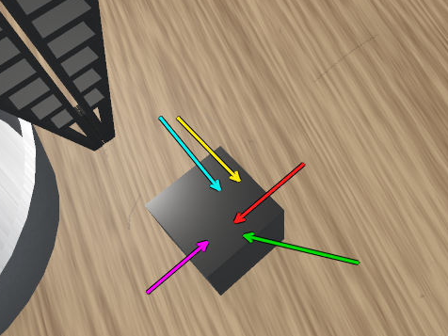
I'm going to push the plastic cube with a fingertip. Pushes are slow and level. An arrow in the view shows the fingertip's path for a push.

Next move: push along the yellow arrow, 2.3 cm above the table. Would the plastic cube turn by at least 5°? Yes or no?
Yes
